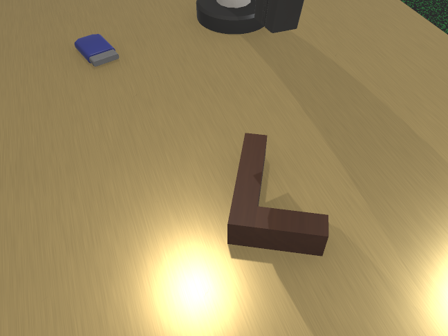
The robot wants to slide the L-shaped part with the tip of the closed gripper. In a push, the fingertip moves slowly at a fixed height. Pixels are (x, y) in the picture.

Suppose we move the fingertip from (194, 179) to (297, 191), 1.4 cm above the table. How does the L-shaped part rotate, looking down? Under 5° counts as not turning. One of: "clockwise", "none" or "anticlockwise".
clockwise
